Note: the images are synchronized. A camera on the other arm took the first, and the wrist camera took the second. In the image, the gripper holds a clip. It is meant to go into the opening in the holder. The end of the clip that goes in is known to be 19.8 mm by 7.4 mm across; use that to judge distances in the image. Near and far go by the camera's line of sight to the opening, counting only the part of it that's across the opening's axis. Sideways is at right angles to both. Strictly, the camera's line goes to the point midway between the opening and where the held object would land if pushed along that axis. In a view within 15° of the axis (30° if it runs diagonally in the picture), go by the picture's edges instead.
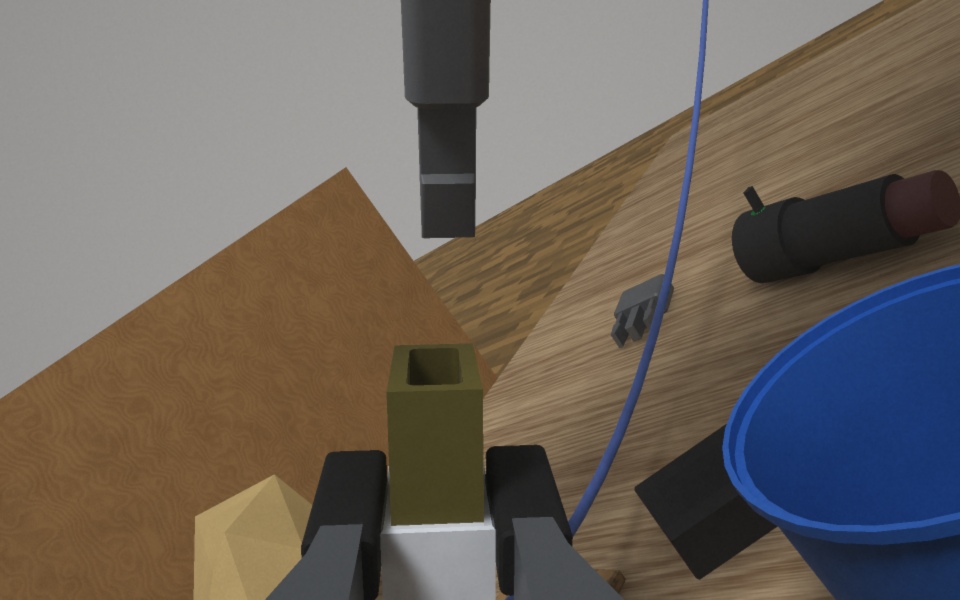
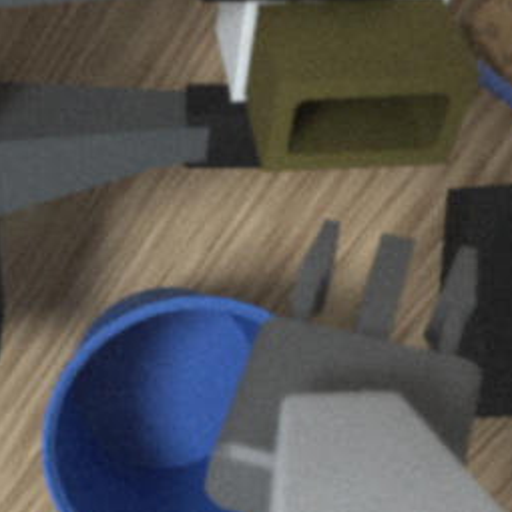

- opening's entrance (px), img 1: (434, 365)
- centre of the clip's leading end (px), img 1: (446, 208)
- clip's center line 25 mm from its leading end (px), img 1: (444, 36)
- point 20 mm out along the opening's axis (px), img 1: (431, 237)
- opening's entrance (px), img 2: (366, 125)
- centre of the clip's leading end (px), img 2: (391, 258)
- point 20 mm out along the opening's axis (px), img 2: (401, 218)
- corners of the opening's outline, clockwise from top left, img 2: (296, 100), (454, 92), (434, 148), (284, 155)
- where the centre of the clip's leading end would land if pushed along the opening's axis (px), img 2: (351, 141)
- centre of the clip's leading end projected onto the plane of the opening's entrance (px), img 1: (449, 367)
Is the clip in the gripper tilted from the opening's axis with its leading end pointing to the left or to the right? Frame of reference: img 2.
right
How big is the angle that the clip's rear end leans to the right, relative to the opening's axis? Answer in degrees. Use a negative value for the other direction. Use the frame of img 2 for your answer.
-19
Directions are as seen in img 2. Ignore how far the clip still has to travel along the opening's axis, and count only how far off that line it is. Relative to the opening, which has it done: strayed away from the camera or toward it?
away
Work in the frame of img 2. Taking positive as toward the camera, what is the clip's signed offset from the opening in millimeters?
-1 mm
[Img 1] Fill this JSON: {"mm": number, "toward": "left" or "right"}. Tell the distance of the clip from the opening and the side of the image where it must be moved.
{"mm": 2, "toward": "left"}
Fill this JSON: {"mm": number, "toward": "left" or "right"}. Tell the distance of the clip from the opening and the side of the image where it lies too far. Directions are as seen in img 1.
{"mm": 2, "toward": "right"}
